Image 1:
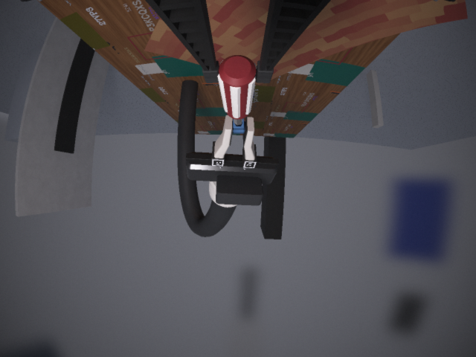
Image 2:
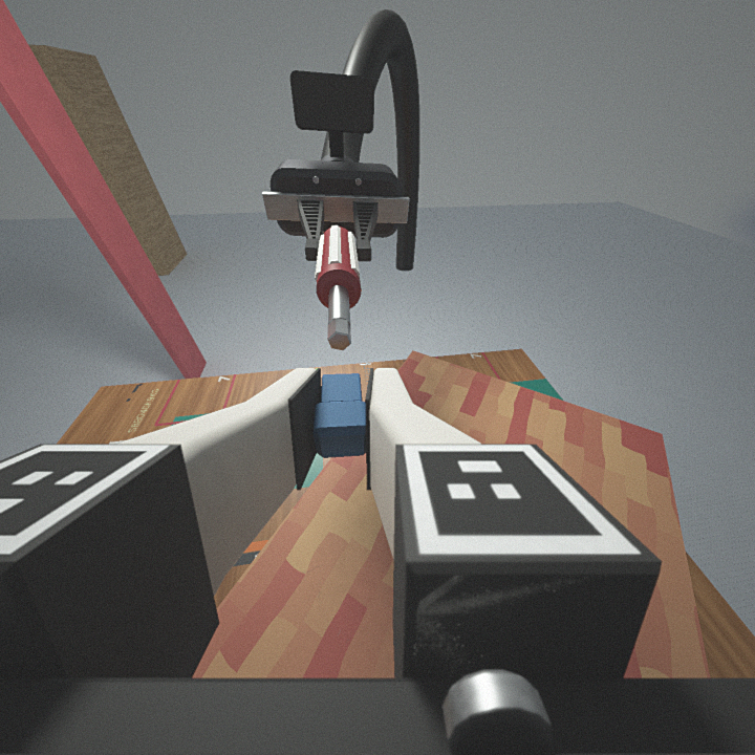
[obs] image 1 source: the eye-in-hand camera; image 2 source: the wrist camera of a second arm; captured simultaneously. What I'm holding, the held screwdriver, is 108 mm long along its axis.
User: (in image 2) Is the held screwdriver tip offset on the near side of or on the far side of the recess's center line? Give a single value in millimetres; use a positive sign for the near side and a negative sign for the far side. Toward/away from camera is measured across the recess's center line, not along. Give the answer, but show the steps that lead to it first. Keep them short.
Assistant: Image 2: tip at (339, 342), recess at (341, 385)
Image 1: tip at (238, 121), recess at (238, 123)
Let g be the gap along the axis, d the offset away from image 2's camera, and s the offset to the right in image 2
s ≈ -0.6 mm
In image 2 it looks 15.9 mm out along the axis: 0.7 g - 0.71 d = 15.9
In image 1 it looks 1.6 mm out along the axis: 0.28 g + 0.96 d + 0.05 s = 1.6
Solving: g = 18.9 mm, d = -3.8 mm
Final answer: +3.8

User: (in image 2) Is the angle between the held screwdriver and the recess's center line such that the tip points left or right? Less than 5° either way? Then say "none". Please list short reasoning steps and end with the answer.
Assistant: Tip at (339, 342)
50 mm back along its center line: (338, 282)
If it were straight, that would be at (339, 282)
The difference has a component of 0.5 px left
At about 2.03 px/mm, that's 0.5 / 2.03 = 0.2 mm
Its tail end leans asin(0.2 / 50) = 0° that way
Final answer: none

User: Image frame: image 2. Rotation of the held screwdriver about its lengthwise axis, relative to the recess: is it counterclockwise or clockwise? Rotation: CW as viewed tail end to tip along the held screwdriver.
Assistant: counterclockwise

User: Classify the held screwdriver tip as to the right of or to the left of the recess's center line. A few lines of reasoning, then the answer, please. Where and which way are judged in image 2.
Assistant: Tip at (339, 342), recess at (341, 385)
Gap along the axis ≈ 18.9 mm
Pushed straight in, it lands at (339, 376)
Its miss has a component of 2.0 px left
Scale that way ≈ 3.07 px/mm
Offset = 2.0 / 3.07 = 0.7 mm
Final answer: left
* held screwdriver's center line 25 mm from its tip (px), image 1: (238, 113)
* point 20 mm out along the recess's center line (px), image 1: (238, 117)
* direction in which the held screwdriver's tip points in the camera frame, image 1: [0.01, 0.03, 1.00]
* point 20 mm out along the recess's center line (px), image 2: (341, 348)
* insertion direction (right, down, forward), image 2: [0.11, 0.69, -0.71]
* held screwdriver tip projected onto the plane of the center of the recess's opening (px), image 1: (238, 126)
